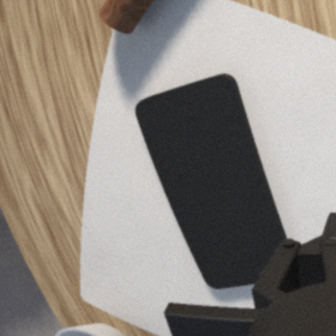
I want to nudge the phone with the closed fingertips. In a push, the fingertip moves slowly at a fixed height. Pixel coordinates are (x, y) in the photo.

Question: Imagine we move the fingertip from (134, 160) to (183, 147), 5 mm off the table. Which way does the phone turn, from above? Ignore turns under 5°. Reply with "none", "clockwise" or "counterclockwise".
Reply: clockwise
